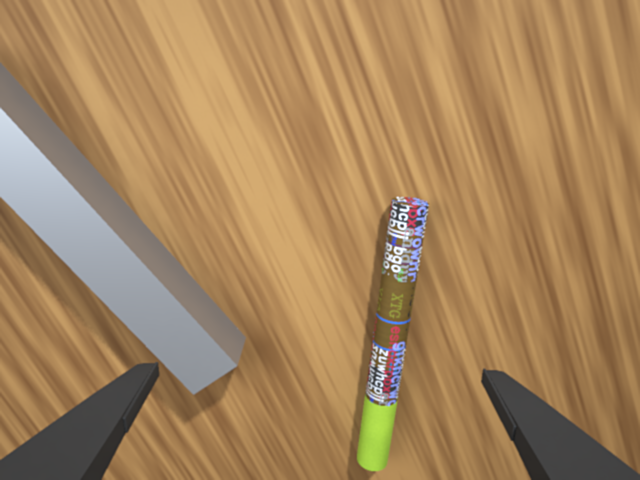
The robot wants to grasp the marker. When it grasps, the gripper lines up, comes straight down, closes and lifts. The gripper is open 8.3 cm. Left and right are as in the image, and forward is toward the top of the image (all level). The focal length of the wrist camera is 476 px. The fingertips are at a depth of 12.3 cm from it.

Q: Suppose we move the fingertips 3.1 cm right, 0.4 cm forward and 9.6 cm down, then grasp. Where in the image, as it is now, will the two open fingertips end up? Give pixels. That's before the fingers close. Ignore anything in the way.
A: [299, 235] and [486, 239]

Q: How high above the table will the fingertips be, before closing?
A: 0.7 cm

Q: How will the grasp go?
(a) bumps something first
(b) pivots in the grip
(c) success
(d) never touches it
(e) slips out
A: c
